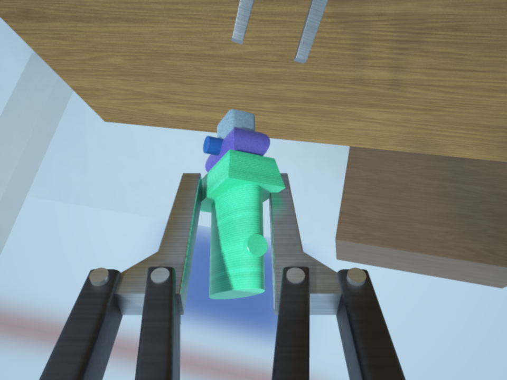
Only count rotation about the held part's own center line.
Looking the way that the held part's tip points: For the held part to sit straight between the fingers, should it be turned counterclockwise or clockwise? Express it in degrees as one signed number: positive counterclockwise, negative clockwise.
26
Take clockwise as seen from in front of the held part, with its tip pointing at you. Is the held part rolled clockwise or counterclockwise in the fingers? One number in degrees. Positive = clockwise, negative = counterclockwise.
-26
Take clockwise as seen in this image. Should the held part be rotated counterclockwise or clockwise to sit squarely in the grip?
Counterclockwise
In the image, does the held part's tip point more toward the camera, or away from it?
Away
